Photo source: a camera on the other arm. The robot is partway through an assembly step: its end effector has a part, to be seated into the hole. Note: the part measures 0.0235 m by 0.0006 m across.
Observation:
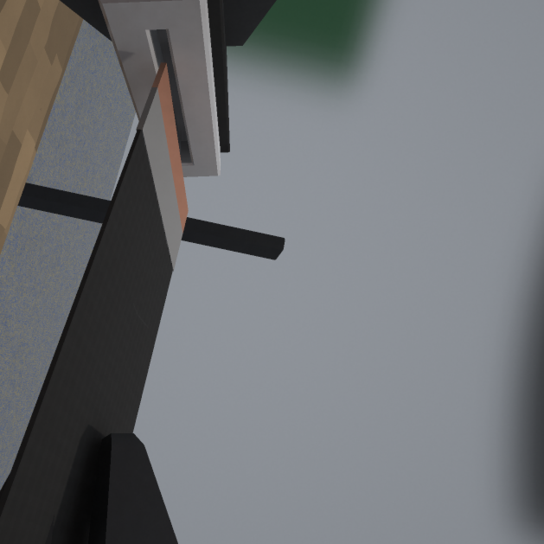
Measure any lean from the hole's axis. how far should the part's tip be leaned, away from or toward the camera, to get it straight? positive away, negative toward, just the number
-13°
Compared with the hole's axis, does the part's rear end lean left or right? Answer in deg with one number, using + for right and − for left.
-11
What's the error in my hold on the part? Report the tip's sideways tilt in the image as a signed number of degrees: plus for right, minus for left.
11°
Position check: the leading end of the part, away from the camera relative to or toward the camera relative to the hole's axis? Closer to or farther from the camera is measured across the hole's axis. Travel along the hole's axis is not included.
Away
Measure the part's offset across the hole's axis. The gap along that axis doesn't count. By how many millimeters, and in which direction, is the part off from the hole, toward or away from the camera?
2 mm away from the camera
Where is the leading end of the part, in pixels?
x=176, y=148
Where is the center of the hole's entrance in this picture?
x=174, y=111
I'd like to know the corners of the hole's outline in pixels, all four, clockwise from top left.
x=149, y=32, x=165, y=31, x=191, y=164, x=180, y=165
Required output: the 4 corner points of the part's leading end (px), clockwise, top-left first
x=161, y=66, x=167, y=66, x=188, y=208, x=184, y=208
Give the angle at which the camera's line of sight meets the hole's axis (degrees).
53°
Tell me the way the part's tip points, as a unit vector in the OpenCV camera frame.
[0.13, -0.80, 0.58]
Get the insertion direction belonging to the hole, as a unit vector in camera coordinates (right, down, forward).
[-0.03, -0.93, 0.37]
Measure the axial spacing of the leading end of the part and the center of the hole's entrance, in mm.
4 mm
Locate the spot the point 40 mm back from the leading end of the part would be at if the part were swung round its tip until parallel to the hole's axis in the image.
x=171, y=531
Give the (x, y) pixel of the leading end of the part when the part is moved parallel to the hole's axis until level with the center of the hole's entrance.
x=177, y=123
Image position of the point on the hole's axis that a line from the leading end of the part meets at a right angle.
x=174, y=137
